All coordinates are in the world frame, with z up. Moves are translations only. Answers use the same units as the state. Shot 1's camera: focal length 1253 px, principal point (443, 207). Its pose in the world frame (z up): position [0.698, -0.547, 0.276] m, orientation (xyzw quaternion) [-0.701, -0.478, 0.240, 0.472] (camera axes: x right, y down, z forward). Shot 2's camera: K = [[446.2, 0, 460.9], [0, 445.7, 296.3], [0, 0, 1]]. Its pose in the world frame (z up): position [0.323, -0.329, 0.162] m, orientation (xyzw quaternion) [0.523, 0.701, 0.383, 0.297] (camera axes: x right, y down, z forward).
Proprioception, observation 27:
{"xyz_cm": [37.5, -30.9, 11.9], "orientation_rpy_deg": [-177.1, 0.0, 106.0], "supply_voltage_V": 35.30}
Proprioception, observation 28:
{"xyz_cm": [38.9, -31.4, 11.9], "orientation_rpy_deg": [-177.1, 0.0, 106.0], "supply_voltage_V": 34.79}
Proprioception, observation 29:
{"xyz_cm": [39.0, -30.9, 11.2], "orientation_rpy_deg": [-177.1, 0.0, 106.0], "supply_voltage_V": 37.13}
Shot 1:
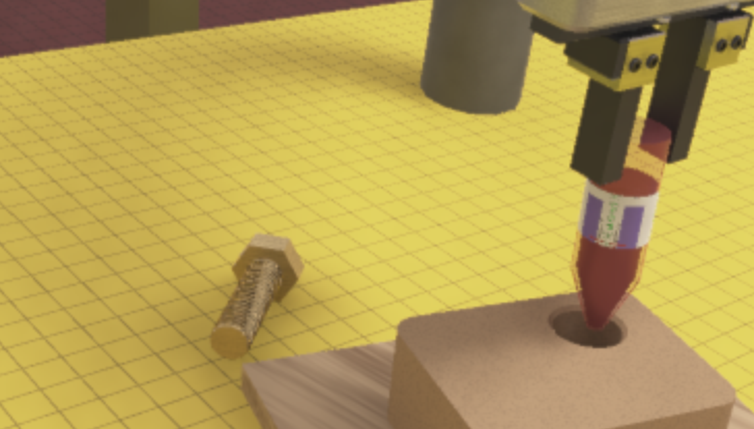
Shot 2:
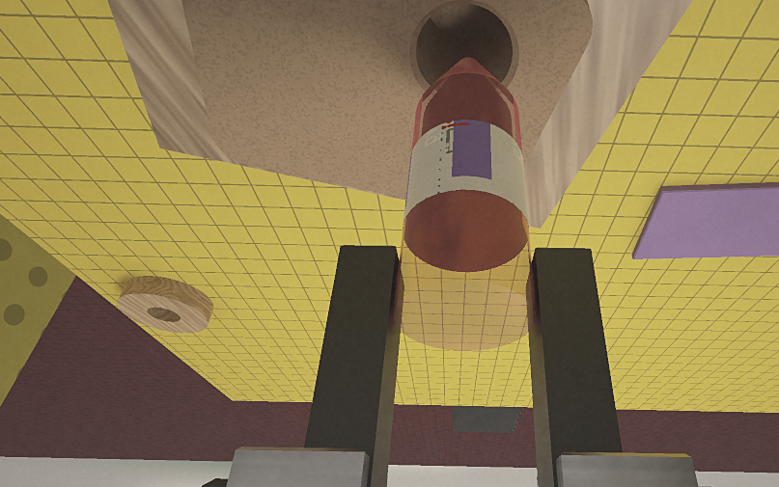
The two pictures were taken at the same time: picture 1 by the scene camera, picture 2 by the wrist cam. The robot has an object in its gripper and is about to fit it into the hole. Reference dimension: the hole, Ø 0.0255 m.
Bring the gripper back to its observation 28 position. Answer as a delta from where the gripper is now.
[-0.1, -0.5, 0.7]
